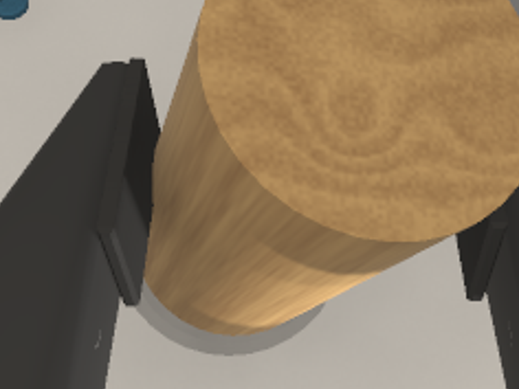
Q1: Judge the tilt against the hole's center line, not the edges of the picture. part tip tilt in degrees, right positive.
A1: -9

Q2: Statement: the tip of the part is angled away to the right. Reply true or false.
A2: false

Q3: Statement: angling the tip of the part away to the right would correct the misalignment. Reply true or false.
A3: true
